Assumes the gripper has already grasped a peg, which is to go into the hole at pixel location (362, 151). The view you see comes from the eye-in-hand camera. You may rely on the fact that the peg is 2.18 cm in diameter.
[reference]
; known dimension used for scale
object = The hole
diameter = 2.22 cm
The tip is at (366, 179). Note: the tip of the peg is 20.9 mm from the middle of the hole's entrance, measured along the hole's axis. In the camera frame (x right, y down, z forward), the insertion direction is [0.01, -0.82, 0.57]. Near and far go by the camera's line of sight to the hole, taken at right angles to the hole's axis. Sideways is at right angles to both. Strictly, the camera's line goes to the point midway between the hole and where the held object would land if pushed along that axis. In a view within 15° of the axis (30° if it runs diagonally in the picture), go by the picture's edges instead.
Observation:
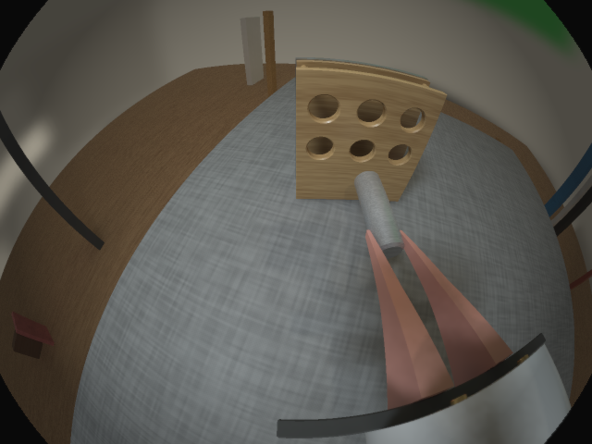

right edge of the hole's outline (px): (374, 147)
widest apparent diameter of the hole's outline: 25 px
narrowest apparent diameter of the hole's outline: 20 px
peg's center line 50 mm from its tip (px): (383, 230)
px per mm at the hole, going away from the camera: 0.9
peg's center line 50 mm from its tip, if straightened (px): (379, 230)
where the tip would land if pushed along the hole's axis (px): (361, 163)

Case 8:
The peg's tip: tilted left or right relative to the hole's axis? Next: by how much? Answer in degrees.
left, 3°

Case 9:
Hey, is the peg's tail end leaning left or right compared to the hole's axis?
right

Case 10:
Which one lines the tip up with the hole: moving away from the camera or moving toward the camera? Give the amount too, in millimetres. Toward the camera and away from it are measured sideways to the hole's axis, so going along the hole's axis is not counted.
toward, 12.2 mm

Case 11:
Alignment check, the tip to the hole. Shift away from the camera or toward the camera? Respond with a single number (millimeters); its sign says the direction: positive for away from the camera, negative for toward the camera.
-12.2
